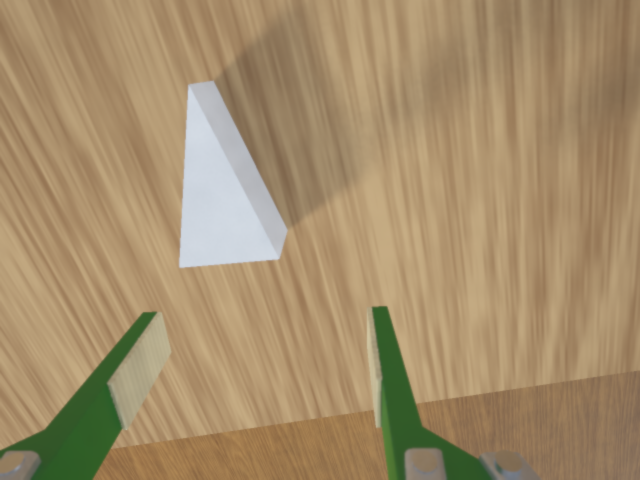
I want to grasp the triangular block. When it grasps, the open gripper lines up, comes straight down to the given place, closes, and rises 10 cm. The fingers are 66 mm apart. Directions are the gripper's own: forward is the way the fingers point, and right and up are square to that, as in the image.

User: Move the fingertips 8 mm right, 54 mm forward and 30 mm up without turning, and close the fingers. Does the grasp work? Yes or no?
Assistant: No

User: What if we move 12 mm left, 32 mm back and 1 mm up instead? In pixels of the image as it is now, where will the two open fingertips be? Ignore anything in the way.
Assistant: (74, 404) and (328, 401)

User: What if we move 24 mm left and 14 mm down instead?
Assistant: (108, 367) and (296, 364)
